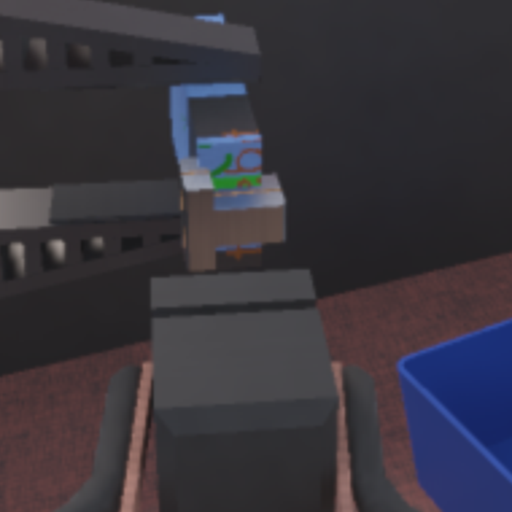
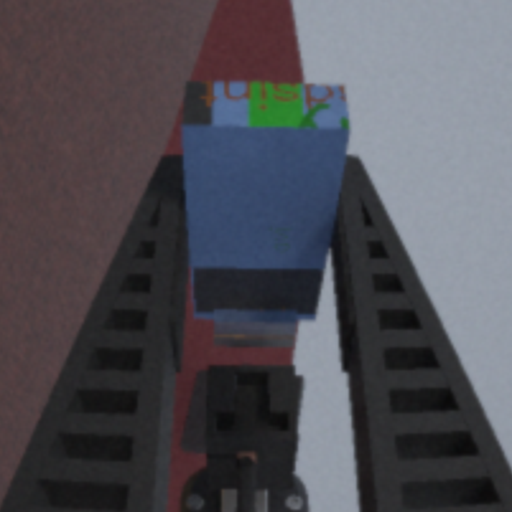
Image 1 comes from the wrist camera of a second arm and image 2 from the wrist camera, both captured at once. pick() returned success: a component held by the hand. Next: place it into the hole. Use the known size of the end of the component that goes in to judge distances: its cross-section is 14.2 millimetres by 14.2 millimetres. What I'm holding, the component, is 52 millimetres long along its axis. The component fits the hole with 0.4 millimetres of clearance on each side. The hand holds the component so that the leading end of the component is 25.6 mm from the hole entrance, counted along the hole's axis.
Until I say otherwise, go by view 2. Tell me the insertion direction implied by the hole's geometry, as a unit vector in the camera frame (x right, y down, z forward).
[-0.01, 0.77, 0.64]
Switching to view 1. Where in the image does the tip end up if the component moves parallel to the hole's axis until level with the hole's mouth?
[251, 335]
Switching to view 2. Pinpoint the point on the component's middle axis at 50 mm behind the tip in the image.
[265, 112]
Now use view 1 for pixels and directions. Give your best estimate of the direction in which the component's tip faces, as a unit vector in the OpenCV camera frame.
[0.16, 0.44, -0.88]
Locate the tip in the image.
[236, 227]
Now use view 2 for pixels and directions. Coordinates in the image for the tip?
[253, 316]
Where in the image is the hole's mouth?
[252, 400]
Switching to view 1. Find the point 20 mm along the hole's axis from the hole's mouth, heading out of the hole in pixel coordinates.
[220, 249]
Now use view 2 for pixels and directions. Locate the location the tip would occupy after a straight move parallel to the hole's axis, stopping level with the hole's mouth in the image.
[251, 390]
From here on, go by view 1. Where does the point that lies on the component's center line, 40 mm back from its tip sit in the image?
[204, 103]
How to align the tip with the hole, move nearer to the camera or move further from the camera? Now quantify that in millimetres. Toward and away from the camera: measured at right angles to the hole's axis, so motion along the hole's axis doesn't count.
0 mm
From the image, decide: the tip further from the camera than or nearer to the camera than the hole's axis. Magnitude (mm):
0 mm
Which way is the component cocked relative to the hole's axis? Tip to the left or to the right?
Right
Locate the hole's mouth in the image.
[231, 336]
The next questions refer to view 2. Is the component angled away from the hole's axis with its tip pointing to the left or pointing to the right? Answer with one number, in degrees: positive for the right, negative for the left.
-1
